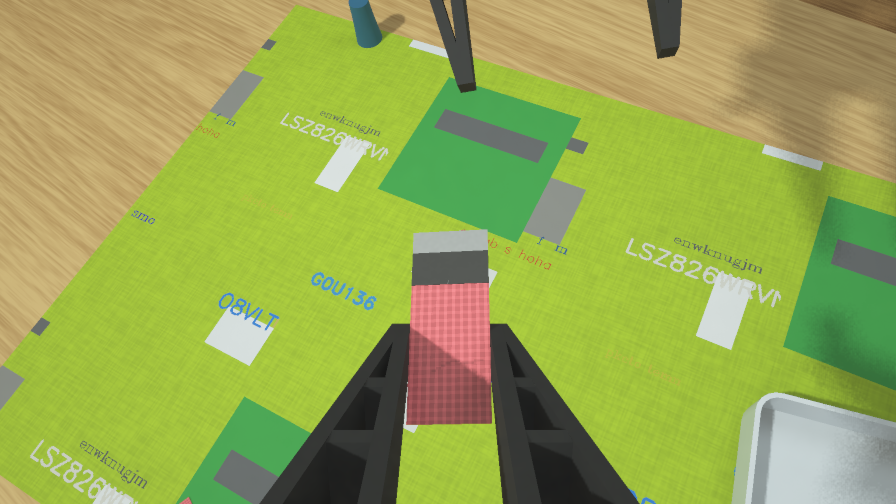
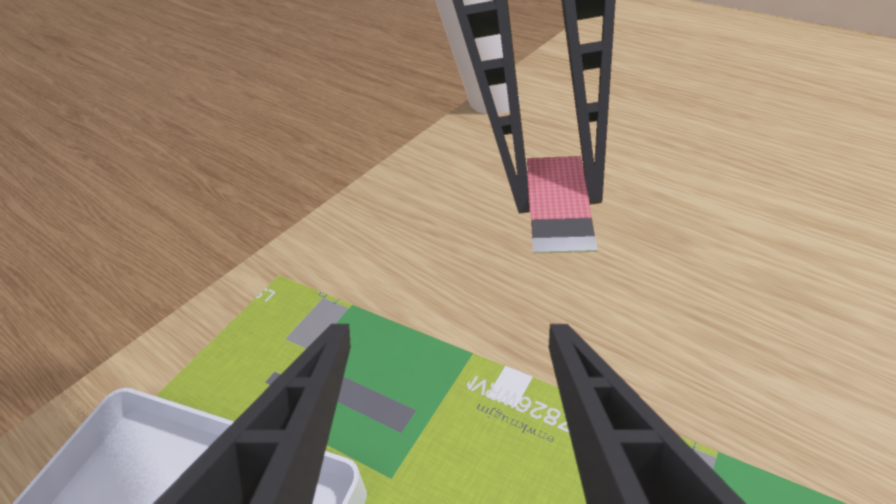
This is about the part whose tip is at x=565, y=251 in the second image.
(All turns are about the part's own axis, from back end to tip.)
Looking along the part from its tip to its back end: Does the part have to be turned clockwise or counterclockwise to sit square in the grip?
counterclockwise
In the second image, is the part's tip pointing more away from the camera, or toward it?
toward
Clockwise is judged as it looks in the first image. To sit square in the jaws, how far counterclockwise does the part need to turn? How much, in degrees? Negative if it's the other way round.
-7
